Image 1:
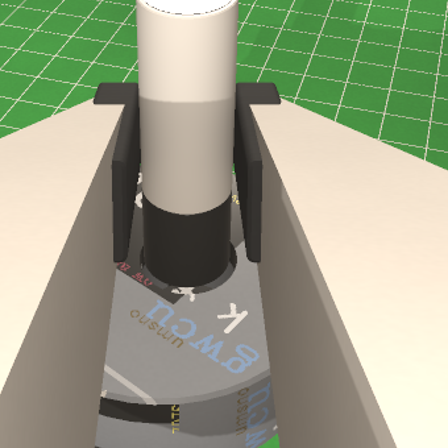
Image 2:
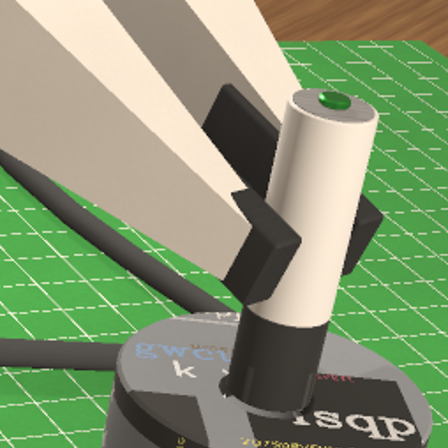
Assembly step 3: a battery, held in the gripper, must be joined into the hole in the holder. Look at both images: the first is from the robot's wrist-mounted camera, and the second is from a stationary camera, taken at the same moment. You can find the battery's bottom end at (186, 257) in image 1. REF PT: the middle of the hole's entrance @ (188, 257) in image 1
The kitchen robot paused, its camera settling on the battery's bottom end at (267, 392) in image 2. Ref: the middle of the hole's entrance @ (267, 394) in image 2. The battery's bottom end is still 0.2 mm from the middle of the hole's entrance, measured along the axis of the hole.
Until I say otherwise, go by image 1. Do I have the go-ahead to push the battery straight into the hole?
Yes. It's lined up and straight, so guide it straight in.
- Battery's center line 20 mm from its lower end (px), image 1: (187, 162)
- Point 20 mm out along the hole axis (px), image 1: (188, 163)
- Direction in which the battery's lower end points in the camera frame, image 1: [0.00, 0.86, 0.51]
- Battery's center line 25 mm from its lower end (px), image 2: (299, 254)
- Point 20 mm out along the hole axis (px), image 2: (292, 284)
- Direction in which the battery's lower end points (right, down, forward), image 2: [-0.18, 0.82, 0.55]
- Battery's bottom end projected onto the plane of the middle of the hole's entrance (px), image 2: (267, 393)
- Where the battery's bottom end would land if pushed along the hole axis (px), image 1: (186, 258)
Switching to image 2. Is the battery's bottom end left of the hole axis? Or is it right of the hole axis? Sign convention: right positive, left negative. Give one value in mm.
0.1
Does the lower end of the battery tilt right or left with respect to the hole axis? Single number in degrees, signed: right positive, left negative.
0.0
